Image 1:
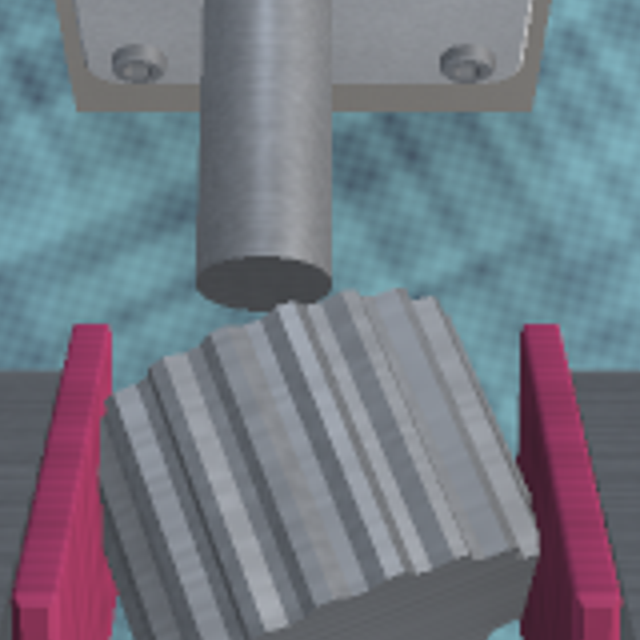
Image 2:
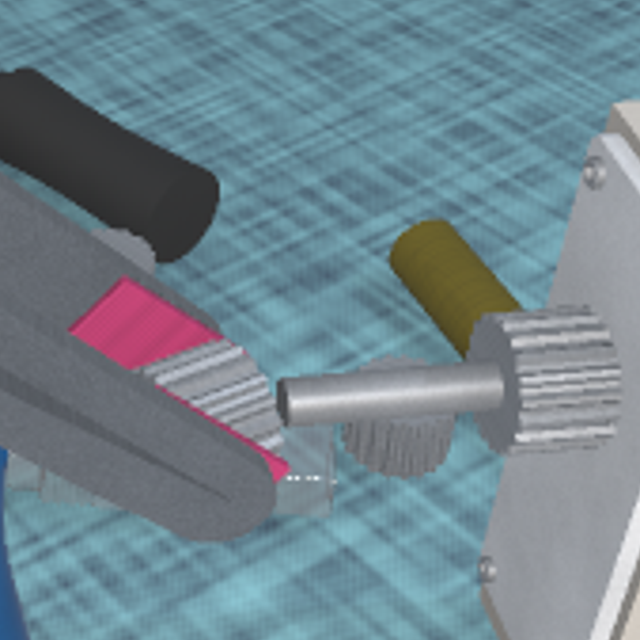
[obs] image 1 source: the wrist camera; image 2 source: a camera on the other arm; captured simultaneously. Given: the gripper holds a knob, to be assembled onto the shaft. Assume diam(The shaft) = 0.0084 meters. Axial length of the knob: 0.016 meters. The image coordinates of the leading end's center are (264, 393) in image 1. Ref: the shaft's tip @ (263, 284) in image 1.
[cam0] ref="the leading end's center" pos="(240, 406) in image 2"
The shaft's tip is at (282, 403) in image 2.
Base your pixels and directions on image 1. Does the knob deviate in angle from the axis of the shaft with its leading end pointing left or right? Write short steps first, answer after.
Leading end at (264, 393)
10 mm back along its center line: (324, 545)
If it were straight, that would be at (262, 557)
The difference has a component of 62.2 px right
At about 17.39 px/mm, that's 62.2 / 17.39 = 3.6 mm
Its tail end leans asin(3.6 / 10) = 21° that way, so its leading end points left
=> Left

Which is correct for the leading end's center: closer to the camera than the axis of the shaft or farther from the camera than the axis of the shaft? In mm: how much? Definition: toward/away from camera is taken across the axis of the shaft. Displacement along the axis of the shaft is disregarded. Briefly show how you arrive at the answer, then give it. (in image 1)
Image 1: leading end at (264, 393), shaft at (263, 284)
Image 2: leading end at (240, 406), shaft at (282, 403)
Let g be the gap along the axis, d the offset away from image 1's camera, and s the offset to the right in image 1
s ≈ 0.1 mm
In image 1 it looks 6.4 mm out along the axis: 0.91 g + 0.4 d = 6.4
In image 2 it looks 0.0 mm across the axis (down is positive): 0.71 d + 0.71 s = 0.0
Solving: g = 7.1 mm, d = -0.1 mm
=> Closer, 0.1 mm
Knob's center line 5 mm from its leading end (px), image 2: (215, 416)
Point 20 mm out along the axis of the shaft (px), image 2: (164, 413)
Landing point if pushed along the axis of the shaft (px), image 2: (282, 403)
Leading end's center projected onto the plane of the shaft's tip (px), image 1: (265, 284)

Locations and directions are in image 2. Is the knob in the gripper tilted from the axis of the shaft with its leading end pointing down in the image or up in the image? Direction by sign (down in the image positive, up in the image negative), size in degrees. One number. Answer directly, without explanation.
-14

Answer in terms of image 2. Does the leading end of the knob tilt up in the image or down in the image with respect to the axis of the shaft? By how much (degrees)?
Up, 14°
